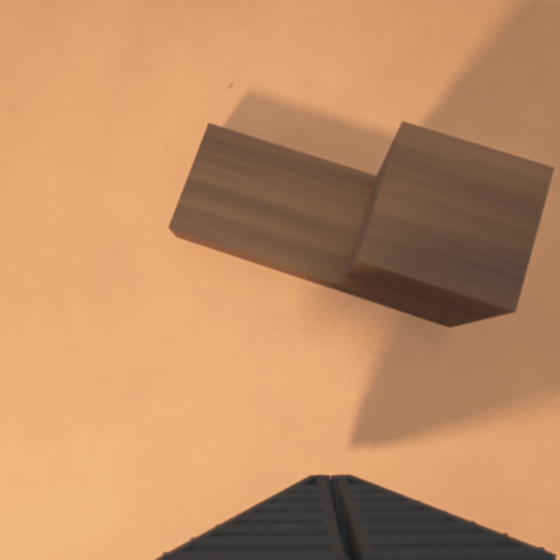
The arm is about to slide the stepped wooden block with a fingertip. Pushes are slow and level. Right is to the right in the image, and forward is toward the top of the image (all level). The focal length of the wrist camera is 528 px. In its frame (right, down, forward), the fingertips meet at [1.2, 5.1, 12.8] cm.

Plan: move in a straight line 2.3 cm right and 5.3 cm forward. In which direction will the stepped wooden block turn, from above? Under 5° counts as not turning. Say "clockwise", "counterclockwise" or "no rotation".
counterclockwise

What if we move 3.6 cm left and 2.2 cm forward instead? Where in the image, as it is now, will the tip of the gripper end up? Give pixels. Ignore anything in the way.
[183, 396]

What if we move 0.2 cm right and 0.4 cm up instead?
[338, 492]

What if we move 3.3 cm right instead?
[467, 489]
